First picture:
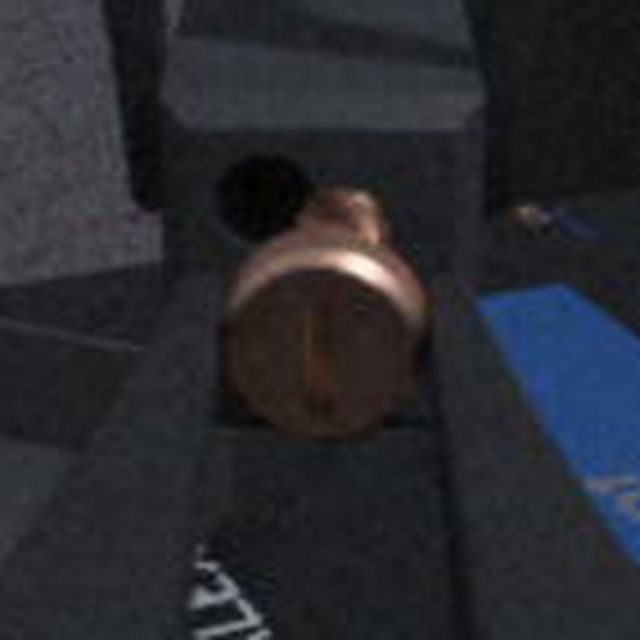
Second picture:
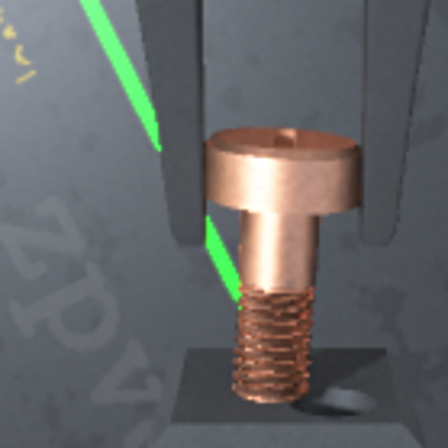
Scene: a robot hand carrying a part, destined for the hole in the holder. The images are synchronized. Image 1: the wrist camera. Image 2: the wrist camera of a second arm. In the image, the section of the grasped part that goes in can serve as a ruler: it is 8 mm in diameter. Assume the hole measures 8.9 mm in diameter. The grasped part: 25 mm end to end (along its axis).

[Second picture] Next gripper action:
Tilt the part's rear end 3° left, pivoting on its tip. Move the part 6 mm right and 2 mm closer to the camera. Then guide it straight in.
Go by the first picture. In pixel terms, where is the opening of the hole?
[265, 204]
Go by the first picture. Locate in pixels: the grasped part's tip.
[340, 232]
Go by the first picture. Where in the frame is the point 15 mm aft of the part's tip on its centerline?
[329, 299]
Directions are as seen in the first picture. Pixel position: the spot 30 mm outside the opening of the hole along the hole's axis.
[252, 347]
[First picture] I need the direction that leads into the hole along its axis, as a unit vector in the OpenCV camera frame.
[0.01, -0.38, 0.92]
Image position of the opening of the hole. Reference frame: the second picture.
[332, 402]
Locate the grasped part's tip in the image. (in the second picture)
[270, 391]
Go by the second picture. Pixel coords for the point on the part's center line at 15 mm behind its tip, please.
[278, 246]
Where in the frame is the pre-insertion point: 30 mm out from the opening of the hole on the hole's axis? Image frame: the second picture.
[336, 95]
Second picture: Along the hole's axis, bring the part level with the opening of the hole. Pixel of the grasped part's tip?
[270, 395]
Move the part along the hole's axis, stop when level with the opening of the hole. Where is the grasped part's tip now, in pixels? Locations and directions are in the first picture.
[340, 231]
